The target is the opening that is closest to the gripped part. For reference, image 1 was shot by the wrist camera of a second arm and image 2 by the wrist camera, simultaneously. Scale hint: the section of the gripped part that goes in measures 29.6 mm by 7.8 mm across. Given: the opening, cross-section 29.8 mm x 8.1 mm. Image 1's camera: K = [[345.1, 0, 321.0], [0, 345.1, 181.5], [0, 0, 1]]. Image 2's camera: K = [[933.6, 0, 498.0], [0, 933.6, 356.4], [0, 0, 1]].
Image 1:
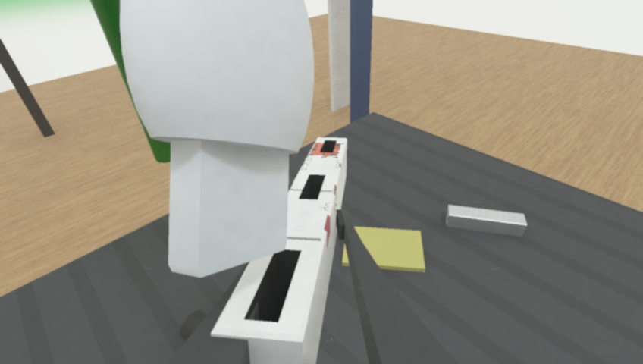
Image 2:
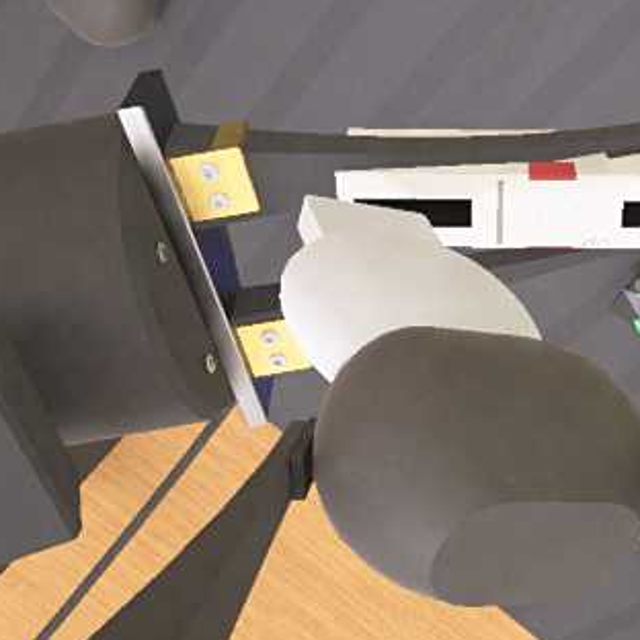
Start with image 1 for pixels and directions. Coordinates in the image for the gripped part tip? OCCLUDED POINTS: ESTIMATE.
[236, 259]
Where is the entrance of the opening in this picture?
[276, 280]
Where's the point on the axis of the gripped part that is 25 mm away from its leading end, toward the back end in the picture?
[238, 147]
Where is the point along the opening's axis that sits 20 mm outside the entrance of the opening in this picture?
[272, 212]
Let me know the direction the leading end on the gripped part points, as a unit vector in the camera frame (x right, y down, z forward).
[-0.03, 1.00, 0.02]
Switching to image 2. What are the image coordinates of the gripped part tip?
[361, 218]
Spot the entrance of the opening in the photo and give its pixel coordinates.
[413, 212]
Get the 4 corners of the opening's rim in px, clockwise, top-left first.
[353, 197], [472, 199], [473, 227], [355, 226]
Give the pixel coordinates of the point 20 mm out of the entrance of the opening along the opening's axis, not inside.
[407, 254]
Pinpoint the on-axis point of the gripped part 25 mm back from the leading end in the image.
[389, 271]
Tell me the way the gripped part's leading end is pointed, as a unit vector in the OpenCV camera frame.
[-0.35, -0.57, 0.75]
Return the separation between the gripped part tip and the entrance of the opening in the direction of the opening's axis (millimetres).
14
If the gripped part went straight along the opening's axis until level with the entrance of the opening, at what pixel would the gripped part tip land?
[367, 191]
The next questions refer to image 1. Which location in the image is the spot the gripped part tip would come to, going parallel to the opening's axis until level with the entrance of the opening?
[241, 307]
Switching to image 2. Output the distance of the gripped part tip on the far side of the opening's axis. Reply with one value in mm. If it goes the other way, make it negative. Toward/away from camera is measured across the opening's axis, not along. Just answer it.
-3
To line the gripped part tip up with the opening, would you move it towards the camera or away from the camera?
away
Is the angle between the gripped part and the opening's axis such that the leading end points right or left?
left
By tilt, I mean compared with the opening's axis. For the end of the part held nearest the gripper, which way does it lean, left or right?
right
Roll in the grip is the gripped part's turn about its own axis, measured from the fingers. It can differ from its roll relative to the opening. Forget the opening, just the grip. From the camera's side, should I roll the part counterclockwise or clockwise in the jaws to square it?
counterclockwise
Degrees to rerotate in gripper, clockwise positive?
-19.8°
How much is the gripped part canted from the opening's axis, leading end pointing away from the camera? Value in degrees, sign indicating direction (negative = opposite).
5.0
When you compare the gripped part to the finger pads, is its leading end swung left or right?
left
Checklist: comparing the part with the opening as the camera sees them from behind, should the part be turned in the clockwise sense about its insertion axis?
No
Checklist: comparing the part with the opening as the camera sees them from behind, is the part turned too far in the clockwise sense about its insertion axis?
Yes
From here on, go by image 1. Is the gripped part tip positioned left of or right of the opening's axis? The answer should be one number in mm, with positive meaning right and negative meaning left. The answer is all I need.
-9
